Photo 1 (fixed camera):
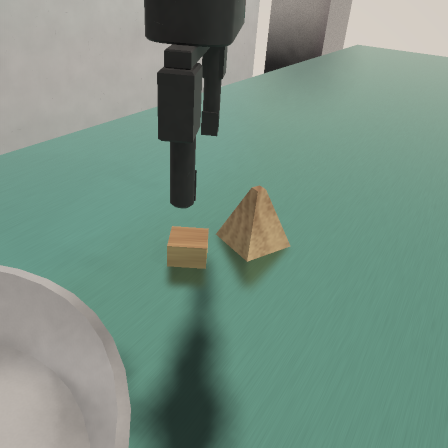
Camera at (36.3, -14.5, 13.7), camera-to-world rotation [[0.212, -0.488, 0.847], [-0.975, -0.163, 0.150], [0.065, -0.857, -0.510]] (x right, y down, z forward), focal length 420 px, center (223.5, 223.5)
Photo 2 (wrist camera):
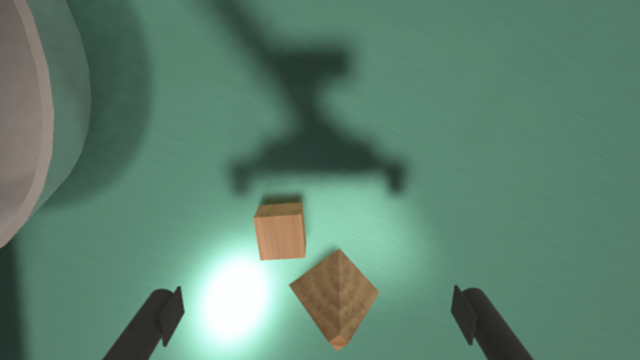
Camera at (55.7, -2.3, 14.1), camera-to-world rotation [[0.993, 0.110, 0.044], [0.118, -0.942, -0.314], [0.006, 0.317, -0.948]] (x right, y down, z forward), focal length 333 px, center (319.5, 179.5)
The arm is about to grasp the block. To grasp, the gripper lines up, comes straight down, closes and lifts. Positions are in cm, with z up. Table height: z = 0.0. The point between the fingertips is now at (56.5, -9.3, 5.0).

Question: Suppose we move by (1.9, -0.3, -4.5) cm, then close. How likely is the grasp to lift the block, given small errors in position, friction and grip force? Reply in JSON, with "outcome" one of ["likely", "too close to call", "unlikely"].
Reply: {"outcome": "too close to call"}

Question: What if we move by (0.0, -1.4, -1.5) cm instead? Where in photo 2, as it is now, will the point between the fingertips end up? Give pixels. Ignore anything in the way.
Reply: (313, 303)

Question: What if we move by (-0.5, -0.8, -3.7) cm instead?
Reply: (304, 257)

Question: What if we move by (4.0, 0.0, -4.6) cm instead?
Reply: (404, 241)
